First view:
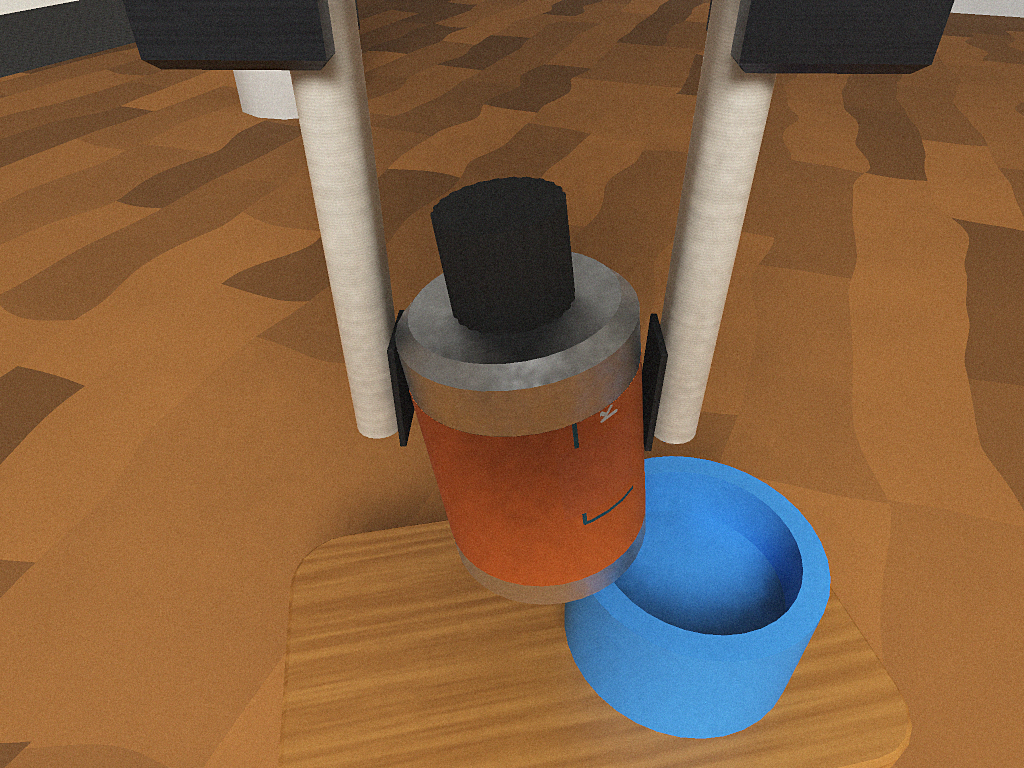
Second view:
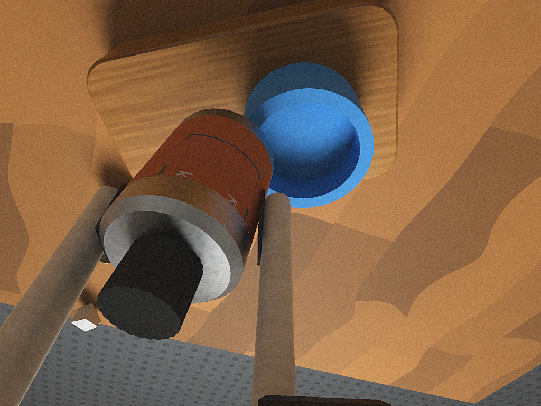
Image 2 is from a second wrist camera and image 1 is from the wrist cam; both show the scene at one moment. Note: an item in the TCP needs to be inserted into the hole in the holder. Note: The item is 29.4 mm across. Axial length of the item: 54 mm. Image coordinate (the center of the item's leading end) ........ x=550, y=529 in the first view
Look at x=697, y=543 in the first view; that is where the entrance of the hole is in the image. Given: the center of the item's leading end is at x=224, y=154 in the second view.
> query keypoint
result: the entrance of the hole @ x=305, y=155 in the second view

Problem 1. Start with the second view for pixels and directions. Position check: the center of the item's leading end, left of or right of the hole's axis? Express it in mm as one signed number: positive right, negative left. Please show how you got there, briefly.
Leading end at x=224, y=154, hole at x=305, y=155
Gap along the axis ≈ 2.0 mm
Pushed straight in, it lands at x=225, y=151
Its miss has a component of 79.7 px left
Scale that way ≈ 3.44 px/mm
Offset = 79.7 / 3.44 = 23.2 mm
=> -23.2

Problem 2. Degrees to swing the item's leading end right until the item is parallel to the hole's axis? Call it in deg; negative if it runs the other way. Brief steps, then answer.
Leading end at x=224, y=154
50 mm back along its center line: x=149, y=295
If it were straight, that would be at x=190, y=298
The difference has a component of 42.8 px left
At about 5.73 px/mm, that's 42.8 / 5.73 = 7.5 mm
Its back end leans asin(7.5 / 50) = 9° that way, so its leading end points right
=> -9
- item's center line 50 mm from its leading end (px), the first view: x=503, y=238
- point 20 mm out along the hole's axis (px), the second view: x=310, y=195
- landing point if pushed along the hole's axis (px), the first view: x=549, y=538
